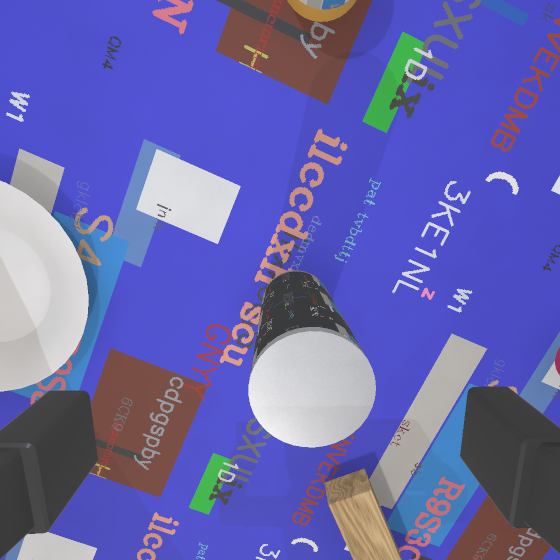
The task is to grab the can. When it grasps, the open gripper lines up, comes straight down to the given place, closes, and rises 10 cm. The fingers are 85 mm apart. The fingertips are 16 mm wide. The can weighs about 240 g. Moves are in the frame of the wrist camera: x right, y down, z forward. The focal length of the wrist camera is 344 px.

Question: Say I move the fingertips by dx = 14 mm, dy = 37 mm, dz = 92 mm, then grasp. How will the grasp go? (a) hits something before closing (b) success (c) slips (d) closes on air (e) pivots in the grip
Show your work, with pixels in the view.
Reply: Open fingertips: [223, 421] and [393, 419]
Their height above the table: 111 mm
Way in: clear.
The fingers overlap it by 23 mm from their tips.
They meet a corner or a slope.
That's too steep for friction to hold.
Answer: c

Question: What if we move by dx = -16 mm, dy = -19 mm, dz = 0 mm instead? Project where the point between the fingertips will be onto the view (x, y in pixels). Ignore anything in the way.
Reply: [208, 343]

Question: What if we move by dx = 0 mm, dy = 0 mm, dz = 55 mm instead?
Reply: [279, 365]
